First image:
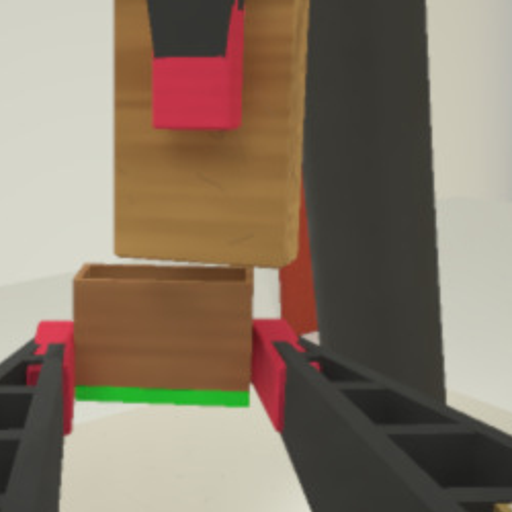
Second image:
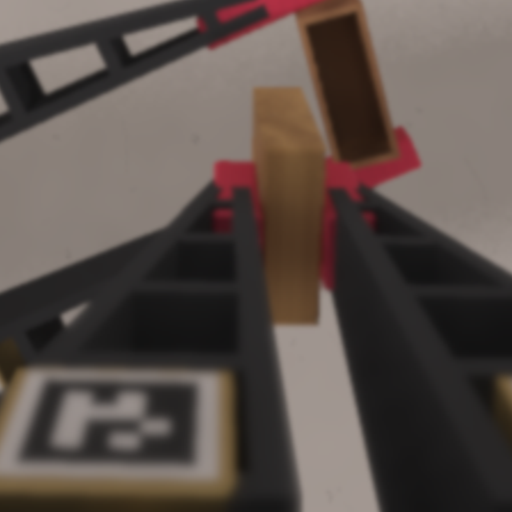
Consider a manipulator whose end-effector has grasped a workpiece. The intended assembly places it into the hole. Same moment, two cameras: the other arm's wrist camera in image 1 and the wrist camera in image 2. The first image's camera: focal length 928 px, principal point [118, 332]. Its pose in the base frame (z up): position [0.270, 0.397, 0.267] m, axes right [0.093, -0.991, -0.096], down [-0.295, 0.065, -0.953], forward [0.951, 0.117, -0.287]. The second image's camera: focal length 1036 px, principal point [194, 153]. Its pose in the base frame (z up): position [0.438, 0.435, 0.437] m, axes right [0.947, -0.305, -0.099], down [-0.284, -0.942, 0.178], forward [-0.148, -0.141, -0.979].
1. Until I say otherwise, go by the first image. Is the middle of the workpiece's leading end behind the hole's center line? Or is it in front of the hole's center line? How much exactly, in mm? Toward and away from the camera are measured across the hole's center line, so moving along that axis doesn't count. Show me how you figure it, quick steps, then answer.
The first image: tip at [204, 259], hole at [165, 273]
The second image: tip at [274, 157], hole at [349, 89]
Let g be the gap along the axis, d the offset away from the first image's camera, and s the offset to the right in the first image
s ≈ 7.0 mm
In the first image it looks 2.3 mm out along the axis: 0.97 g + 0.24 d = 2.3
In the second image it looks -18.1 mm across the axis (right is positive): 1.0 d - 0.01 s = -18.1
Solving: g = 6.8 mm, d = -18.0 mm
Final answer: In front, 18.0 mm
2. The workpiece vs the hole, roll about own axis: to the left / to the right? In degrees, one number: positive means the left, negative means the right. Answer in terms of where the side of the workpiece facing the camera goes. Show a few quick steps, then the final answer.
Across its tip, its midline runs from [128, 253] to [286, 265]
Matched to the hole, that would run from [122, 257] to [288, 261]
So it's rolled about 17° to the left
Final answer: 17
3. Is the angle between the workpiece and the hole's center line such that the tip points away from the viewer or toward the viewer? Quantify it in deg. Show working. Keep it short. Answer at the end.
If it were straight, the workpiece would be seen about 77° from end-on
It's seen about 80° from end-on
Its tail end leans 80 - 77 = 3° away from the viewer, so its tip points toward the viewer
Final answer: Toward, 3°
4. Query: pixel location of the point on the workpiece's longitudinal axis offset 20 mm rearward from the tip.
[207, 137]
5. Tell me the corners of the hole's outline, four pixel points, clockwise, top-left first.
[90, 265], [246, 268], [245, 282], [81, 278]
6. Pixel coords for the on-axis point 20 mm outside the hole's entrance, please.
[165, 166]
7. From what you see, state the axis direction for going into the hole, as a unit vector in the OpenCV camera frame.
[0.01, 0.95, 0.30]
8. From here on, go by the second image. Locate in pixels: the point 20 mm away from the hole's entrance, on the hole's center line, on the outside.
[356, 111]
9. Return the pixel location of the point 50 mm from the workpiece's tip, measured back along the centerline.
[292, 239]
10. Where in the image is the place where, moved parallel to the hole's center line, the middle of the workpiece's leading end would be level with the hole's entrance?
[275, 148]
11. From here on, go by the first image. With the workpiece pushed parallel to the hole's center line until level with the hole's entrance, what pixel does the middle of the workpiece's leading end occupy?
[203, 299]
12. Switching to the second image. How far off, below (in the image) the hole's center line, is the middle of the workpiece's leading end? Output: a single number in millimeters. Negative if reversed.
12.6
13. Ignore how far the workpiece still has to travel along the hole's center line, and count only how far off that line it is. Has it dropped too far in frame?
Yes
